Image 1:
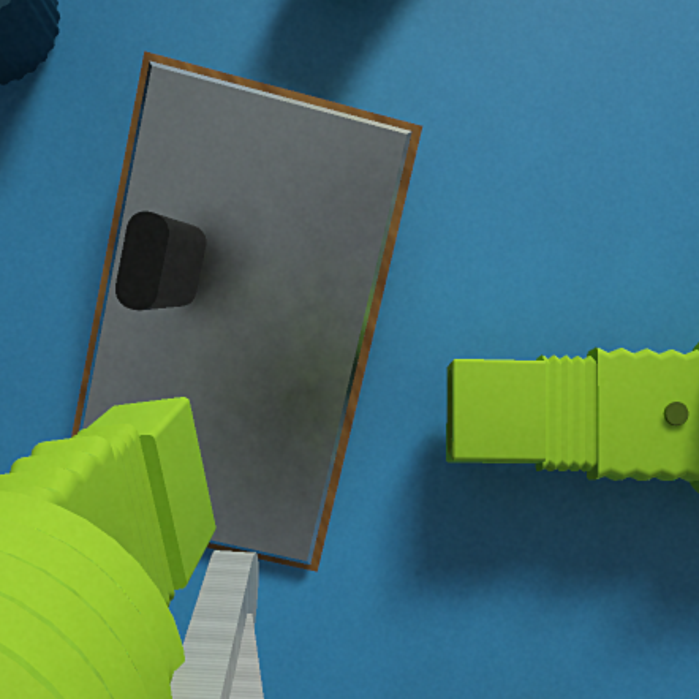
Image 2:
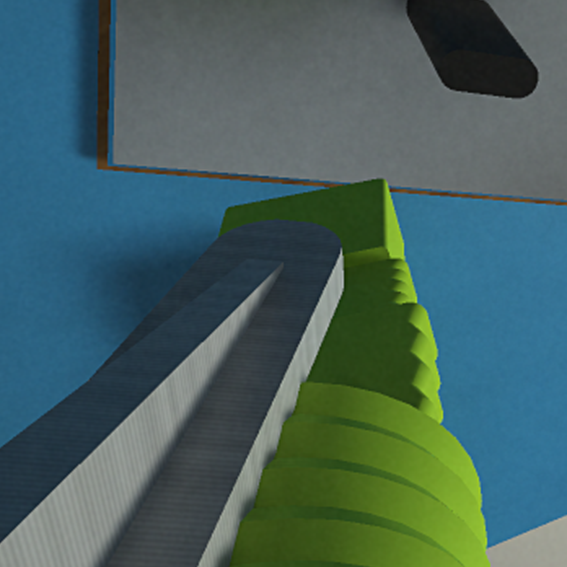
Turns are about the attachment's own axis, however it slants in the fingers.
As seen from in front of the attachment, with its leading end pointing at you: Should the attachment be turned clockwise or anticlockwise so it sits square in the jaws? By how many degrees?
anticlockwise, 12.2°

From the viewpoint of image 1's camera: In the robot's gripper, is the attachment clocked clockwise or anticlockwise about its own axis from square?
anticlockwise
